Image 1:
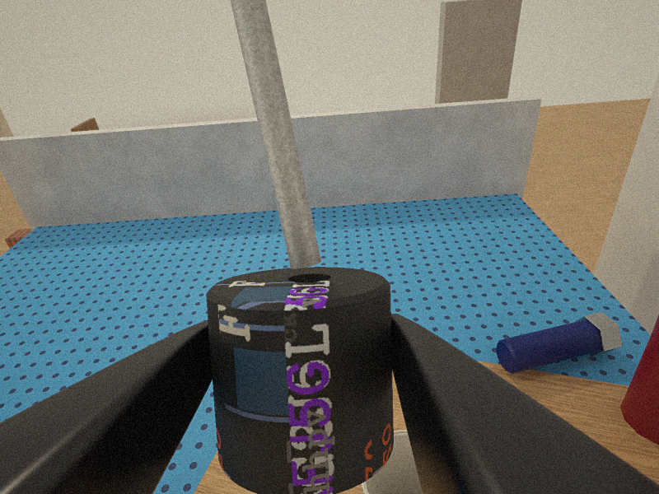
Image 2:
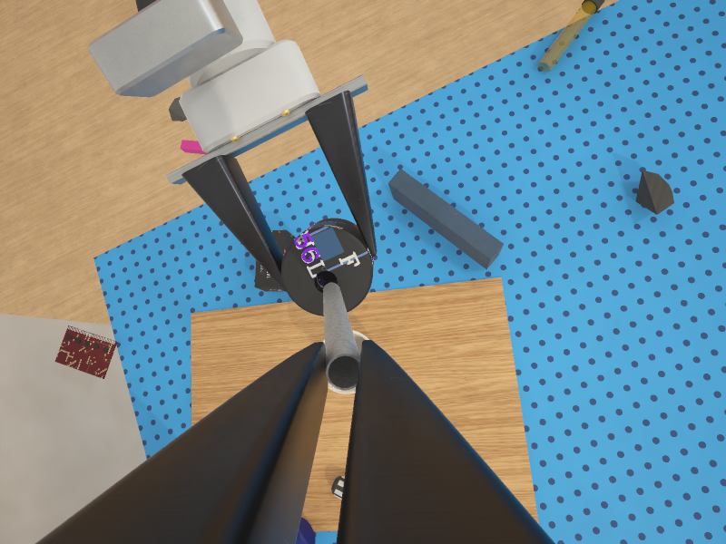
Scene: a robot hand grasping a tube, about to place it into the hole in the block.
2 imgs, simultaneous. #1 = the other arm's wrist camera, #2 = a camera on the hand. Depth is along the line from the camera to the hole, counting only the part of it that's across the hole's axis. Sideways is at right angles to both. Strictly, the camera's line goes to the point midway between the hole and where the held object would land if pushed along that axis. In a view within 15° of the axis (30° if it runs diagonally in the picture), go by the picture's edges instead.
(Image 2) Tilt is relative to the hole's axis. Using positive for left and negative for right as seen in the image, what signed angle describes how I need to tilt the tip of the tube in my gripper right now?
-4°
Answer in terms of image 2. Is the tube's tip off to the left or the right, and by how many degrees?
The left, 4°
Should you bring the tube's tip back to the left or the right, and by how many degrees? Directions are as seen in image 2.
The right, 4°
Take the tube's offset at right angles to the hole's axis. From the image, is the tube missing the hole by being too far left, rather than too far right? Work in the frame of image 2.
No
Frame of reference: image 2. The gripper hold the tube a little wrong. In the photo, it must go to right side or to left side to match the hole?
Left side
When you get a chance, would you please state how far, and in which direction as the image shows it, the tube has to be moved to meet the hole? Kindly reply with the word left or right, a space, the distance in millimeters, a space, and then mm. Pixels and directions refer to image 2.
left 5.2 mm
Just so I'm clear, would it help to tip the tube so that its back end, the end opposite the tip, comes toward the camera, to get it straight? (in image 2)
No
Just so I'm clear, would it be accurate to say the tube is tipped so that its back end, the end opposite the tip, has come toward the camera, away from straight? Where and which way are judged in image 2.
Yes
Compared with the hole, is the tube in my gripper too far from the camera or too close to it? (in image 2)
It's too far from the camera.
